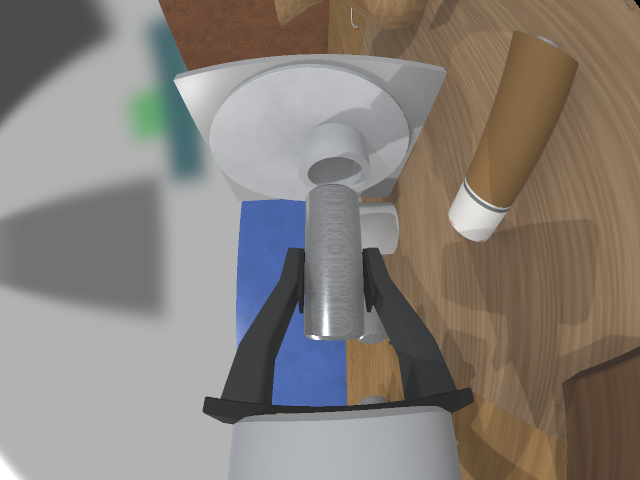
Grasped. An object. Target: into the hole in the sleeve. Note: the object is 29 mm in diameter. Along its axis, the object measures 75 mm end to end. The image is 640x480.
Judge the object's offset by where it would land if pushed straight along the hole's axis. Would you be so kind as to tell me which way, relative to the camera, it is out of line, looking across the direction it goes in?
Away from the camera
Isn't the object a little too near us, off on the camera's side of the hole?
No
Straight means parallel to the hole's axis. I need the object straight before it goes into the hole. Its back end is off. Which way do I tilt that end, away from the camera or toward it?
Toward the camera.
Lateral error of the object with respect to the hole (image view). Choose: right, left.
Left
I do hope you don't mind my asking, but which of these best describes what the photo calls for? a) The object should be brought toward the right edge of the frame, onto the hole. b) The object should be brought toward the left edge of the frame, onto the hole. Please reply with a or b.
a
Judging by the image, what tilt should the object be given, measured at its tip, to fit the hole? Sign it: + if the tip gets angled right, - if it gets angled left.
-2°
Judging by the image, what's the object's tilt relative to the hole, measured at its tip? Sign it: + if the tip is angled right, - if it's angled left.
2°
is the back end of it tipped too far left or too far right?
left
